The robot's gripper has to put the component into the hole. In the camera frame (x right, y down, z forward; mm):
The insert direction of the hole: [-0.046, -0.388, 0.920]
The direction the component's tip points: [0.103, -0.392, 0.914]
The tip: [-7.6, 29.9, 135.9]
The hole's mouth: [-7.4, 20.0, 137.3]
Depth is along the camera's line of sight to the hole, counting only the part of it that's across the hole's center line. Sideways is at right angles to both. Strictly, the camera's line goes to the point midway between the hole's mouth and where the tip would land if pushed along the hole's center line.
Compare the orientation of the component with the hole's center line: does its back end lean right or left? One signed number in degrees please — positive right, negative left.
-9
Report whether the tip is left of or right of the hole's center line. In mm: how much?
0 mm
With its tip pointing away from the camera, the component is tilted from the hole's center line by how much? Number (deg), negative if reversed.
-1
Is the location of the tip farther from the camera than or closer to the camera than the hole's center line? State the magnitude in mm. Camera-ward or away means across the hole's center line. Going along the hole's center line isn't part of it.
9 mm farther
